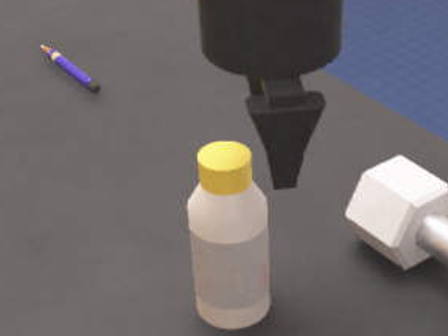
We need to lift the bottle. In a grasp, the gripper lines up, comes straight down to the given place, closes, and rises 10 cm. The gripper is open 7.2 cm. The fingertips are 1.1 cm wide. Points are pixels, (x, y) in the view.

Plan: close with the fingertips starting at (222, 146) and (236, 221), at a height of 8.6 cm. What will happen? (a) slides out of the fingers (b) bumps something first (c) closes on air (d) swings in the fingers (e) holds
e
